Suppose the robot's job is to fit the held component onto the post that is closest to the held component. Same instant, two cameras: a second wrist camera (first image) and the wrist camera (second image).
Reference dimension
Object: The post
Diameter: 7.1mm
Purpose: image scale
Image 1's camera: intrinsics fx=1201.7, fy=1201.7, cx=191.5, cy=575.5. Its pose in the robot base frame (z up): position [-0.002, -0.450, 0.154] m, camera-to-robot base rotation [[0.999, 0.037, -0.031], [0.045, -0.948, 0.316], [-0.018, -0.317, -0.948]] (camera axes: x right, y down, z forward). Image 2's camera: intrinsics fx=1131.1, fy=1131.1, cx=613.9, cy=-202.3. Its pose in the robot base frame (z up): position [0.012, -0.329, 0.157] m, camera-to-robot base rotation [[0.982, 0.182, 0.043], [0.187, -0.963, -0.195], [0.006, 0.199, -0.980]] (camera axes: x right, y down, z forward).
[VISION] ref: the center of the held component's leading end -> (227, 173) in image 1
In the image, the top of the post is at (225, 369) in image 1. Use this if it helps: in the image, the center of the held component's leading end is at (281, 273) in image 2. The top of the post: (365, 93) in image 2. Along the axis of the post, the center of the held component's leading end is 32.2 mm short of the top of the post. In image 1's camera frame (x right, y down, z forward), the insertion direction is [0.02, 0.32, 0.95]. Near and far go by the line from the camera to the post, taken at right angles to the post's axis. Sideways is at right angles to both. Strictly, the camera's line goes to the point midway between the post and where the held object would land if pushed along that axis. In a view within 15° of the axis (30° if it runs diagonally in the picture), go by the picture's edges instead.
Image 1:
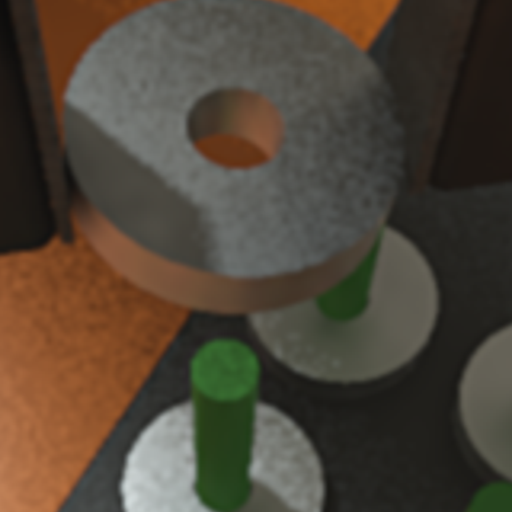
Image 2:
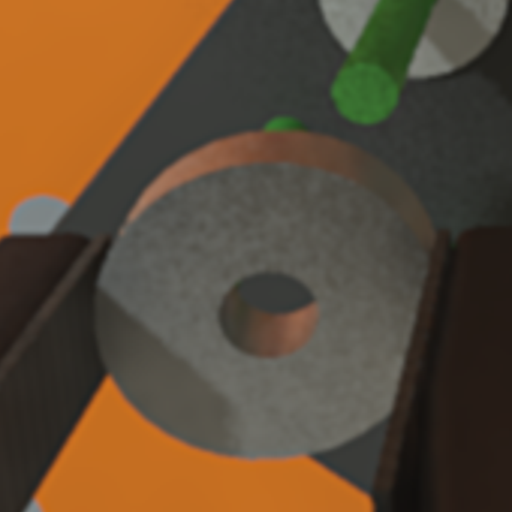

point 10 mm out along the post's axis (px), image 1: (226, 320)
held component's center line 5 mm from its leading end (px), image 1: (235, 130)
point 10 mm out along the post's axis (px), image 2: (344, 138)
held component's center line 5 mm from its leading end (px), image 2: (269, 313)
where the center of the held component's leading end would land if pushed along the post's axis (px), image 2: (364, 93)
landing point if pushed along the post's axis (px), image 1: (224, 370)

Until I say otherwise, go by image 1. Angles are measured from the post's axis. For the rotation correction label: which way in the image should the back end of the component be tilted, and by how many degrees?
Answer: Left, 6°

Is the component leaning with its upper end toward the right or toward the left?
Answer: Its upper end is leaning toward the right.
